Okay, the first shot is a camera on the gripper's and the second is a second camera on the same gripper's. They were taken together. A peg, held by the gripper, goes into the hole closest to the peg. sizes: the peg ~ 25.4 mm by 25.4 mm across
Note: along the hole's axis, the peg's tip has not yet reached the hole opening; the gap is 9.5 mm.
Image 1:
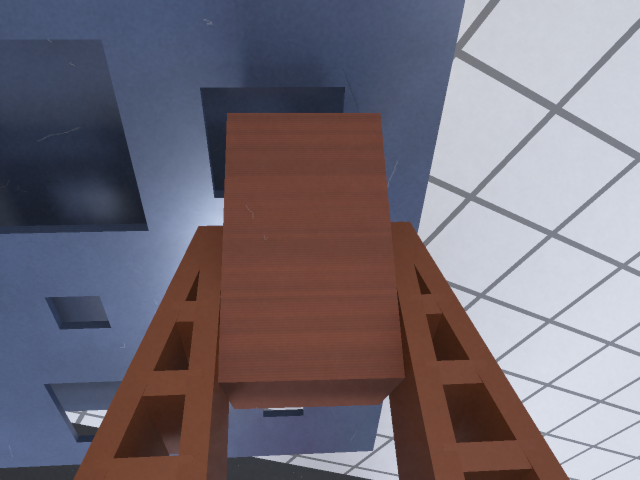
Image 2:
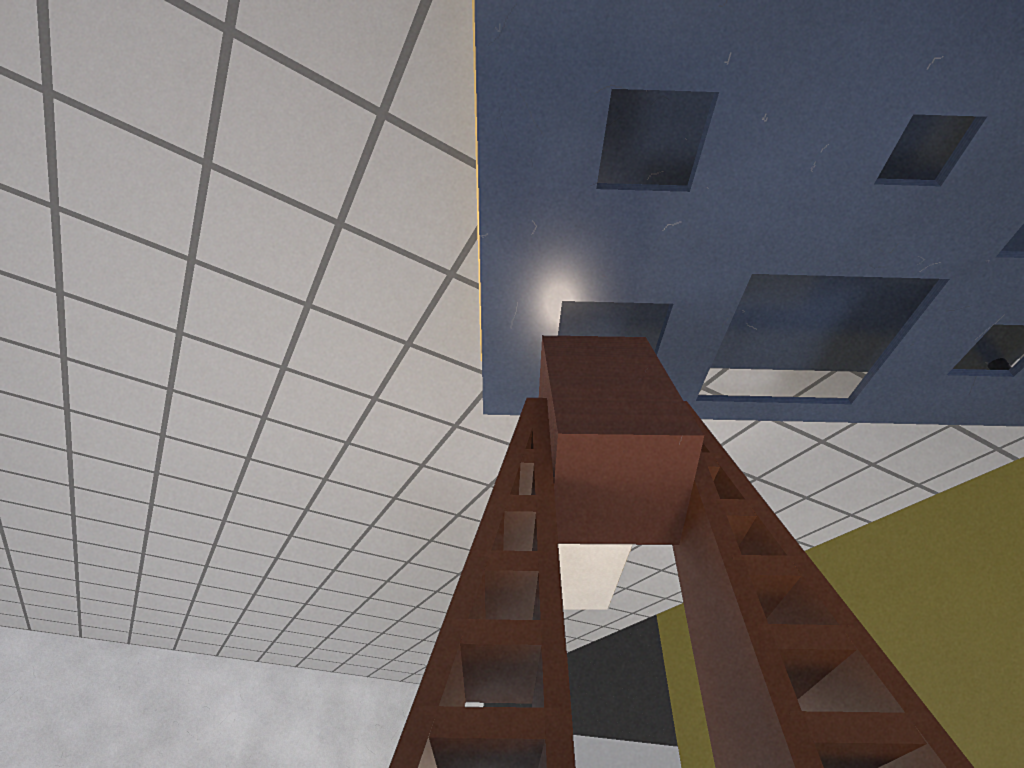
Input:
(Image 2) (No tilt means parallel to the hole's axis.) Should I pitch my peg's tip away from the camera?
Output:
No.

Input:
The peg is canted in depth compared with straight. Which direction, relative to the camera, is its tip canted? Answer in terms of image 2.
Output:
Away from the camera

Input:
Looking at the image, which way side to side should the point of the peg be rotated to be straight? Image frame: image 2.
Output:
Right

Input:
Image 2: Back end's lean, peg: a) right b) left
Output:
a

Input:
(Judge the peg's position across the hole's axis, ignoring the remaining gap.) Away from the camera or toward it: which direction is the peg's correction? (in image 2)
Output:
Toward the camera.

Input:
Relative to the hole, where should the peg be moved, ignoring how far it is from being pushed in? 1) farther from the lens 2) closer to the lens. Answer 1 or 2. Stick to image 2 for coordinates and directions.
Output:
2

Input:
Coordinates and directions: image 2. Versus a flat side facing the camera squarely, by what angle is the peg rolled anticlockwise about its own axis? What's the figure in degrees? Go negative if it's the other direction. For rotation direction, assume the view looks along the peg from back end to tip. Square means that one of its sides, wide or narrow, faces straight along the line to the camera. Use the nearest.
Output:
-20
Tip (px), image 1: x=302, y=154
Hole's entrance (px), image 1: x=274, y=146
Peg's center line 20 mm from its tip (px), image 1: x=305, y=253
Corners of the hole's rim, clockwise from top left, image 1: x=199, y=87, x=345, y=86, x=337, y=195, x=214, y=198
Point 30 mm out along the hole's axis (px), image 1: x=276, y=254
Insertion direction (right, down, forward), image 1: [-0.06, -0.71, 0.70]
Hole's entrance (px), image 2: x=608, y=342
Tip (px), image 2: x=589, y=382
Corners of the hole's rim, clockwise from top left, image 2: x=562, y=300, x=673, y=303, x=649, y=378, x=552, y=375
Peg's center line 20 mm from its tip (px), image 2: x=601, y=424
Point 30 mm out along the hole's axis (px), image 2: x=623, y=436
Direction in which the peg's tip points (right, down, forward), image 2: [-0.01, -0.47, 0.88]
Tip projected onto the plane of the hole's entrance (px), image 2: x=586, y=355
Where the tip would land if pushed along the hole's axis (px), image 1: x=300, y=124
